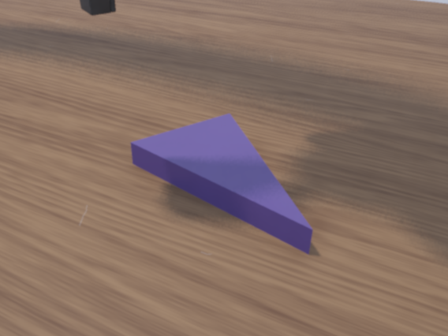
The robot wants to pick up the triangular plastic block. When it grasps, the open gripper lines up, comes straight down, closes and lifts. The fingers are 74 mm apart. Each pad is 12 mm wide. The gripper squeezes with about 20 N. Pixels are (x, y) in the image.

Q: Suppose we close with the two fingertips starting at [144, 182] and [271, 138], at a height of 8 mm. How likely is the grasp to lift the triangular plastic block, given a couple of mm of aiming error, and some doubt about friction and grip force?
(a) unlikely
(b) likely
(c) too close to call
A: b
